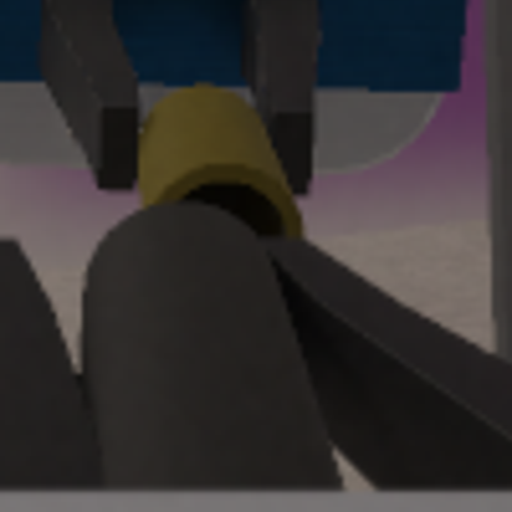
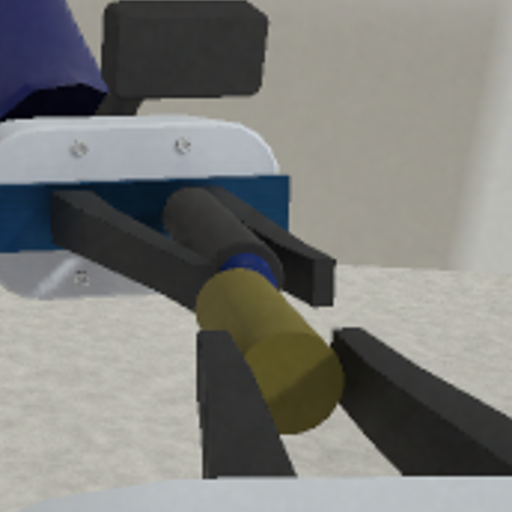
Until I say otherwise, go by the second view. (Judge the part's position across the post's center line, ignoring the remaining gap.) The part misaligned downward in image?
Yes
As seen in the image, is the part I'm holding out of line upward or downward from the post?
downward
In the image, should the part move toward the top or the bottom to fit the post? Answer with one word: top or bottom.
top
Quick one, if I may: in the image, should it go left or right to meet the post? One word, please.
right
